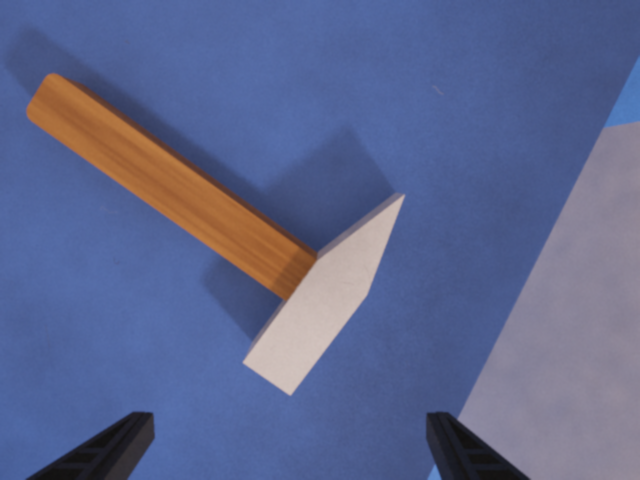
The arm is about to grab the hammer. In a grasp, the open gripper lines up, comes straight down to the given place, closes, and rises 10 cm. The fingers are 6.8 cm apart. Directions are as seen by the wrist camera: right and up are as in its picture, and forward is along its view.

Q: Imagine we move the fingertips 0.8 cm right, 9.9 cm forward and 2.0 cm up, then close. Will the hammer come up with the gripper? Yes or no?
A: No

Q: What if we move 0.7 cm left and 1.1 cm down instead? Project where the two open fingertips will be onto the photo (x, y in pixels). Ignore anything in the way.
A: (127, 468) and (397, 469)
